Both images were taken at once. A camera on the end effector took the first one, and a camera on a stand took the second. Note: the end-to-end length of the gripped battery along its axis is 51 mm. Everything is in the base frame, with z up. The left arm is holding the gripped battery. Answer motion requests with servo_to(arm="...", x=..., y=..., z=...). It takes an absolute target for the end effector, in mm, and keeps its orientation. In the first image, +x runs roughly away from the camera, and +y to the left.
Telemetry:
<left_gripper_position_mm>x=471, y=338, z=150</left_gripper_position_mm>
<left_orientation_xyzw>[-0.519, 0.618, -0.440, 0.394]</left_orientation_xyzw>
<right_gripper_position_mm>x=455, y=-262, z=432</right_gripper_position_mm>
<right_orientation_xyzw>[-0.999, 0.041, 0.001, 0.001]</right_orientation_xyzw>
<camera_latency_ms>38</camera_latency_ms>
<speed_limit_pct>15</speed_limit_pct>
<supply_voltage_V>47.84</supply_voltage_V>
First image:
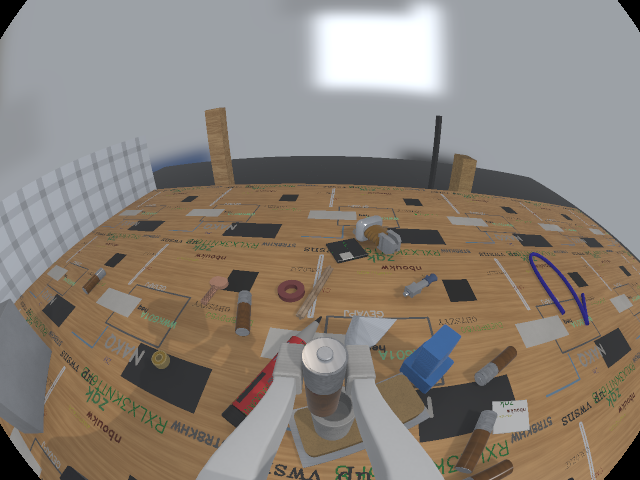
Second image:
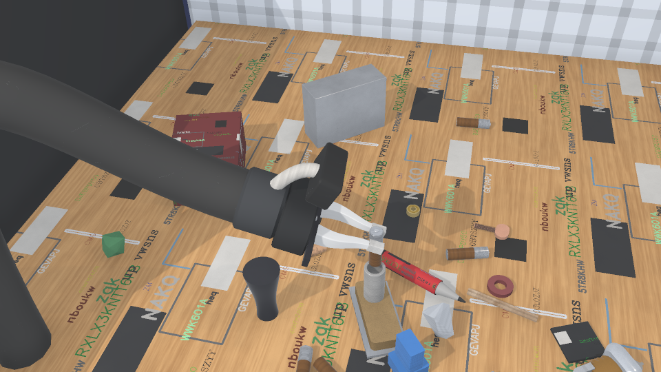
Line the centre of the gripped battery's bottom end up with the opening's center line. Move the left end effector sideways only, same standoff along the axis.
servo_to(arm="left", x=470, y=333, z=150)
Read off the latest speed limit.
15%
